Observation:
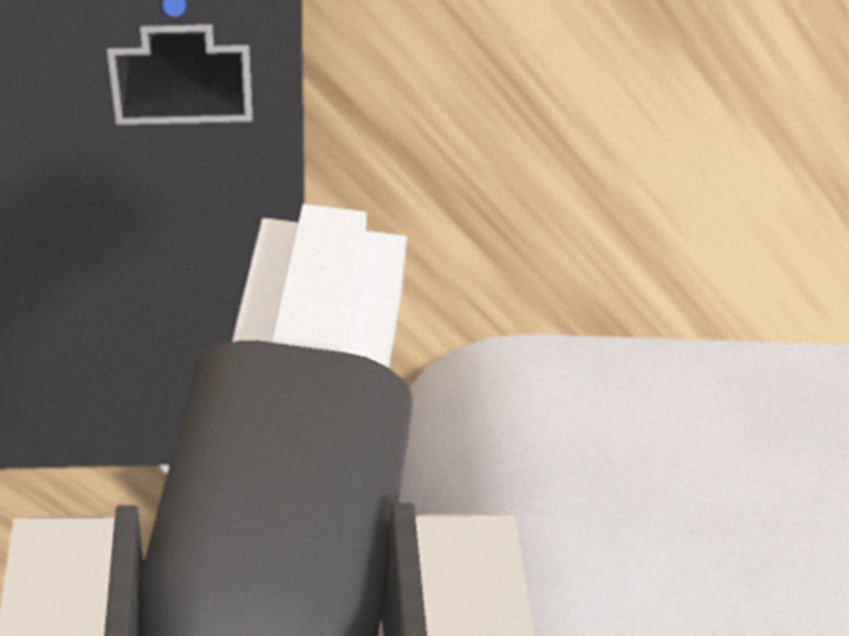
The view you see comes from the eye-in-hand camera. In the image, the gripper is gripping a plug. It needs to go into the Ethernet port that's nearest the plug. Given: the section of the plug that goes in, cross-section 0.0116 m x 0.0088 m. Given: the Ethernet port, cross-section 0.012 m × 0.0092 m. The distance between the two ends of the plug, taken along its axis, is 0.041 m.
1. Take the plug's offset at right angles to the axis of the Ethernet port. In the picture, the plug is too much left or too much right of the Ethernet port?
Too much right
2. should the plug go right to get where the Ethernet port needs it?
no
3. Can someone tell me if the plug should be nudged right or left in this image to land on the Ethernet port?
It should be nudged left.
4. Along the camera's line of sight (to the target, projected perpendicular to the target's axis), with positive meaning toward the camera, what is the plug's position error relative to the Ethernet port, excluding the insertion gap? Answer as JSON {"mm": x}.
{"mm": 1}
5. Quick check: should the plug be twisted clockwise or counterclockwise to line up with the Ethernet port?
counterclockwise
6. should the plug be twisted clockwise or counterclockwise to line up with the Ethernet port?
counterclockwise
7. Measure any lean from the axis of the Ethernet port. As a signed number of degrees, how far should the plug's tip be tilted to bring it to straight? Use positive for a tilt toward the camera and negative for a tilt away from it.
-10°
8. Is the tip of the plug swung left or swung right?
It's swung right.
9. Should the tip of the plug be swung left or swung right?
It should be swung left.
